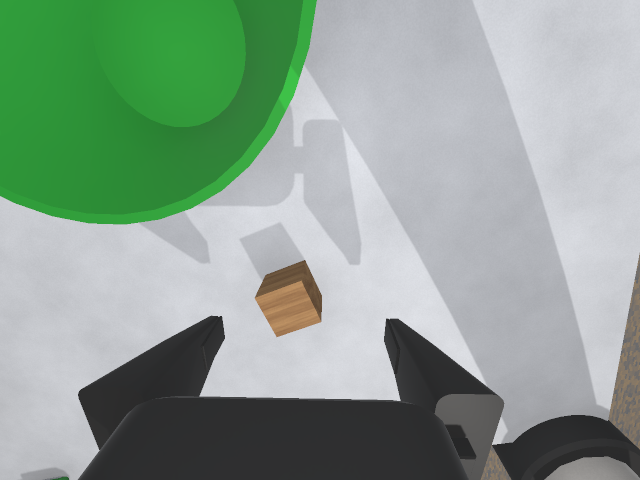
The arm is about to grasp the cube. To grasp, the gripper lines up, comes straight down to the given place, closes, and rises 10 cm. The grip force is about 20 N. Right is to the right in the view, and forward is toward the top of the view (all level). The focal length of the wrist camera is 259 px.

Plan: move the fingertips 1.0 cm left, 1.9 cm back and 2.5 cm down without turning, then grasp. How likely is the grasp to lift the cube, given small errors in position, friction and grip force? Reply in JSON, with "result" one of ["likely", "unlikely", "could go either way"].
{"result": "unlikely"}

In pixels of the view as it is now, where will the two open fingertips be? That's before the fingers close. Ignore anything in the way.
[226, 327] and [358, 328]
